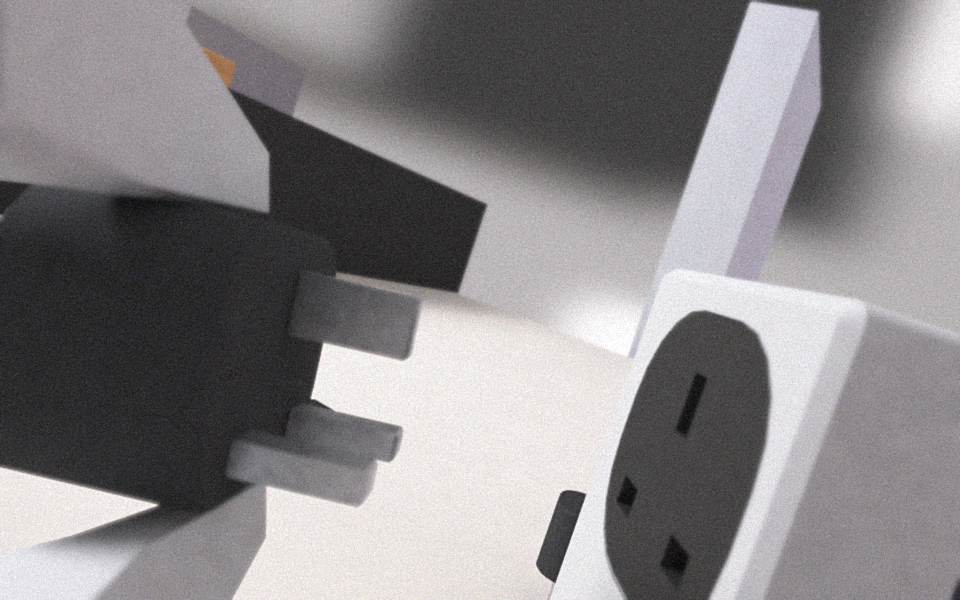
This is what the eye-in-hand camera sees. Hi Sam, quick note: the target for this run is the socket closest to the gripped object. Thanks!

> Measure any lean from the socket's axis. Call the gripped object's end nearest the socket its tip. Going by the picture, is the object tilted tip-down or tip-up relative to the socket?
tip-up
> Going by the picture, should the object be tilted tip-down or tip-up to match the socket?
tip-down
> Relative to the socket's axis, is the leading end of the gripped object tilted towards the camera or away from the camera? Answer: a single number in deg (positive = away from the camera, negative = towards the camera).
-8
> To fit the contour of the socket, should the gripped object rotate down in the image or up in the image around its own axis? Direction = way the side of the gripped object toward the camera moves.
Down
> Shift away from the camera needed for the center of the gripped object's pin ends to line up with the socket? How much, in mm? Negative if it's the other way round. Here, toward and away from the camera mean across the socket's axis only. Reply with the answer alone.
1
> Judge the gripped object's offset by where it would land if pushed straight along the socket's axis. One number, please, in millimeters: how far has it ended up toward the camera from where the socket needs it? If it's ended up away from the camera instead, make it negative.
+1 mm
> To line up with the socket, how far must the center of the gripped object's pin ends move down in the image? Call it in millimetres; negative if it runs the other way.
-2
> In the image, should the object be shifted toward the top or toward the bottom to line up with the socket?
Toward the top
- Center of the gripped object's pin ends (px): x=403, y=387
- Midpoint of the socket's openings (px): x=671, y=458
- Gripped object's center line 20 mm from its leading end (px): x=248, y=352
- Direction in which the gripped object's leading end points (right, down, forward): [0.98, 0.22, -0.03]
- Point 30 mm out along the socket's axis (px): x=454, y=391
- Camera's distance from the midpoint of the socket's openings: 10.6 cm
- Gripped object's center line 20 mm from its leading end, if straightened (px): x=246, y=339
